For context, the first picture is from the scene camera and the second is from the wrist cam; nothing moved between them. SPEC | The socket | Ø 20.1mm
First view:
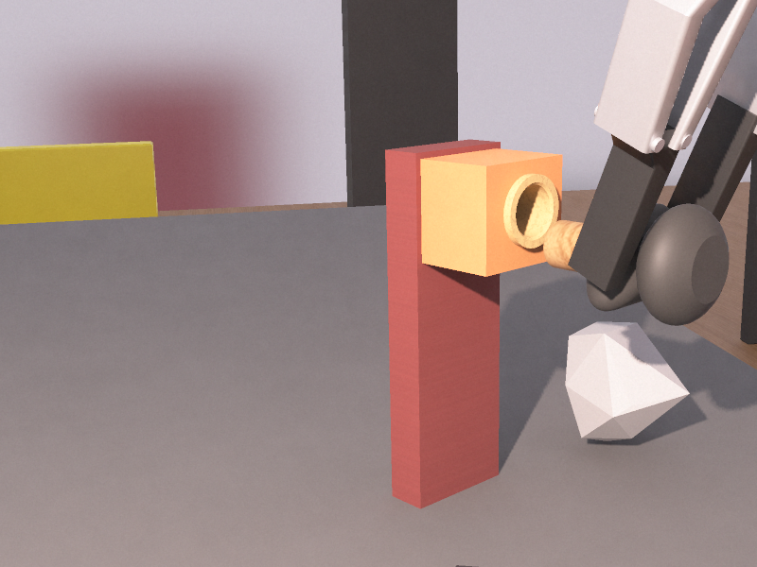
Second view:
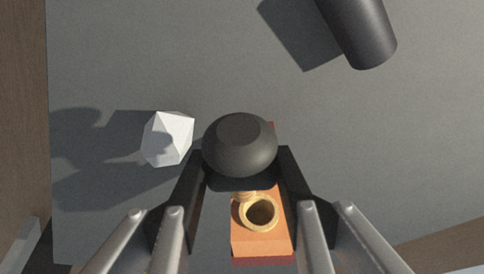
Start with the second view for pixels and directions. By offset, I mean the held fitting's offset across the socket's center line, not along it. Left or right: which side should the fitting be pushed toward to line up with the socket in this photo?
right
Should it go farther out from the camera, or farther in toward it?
Farther in toward the camera, 13.4 mm.
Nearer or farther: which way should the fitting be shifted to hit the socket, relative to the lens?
Nearer
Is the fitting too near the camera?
No
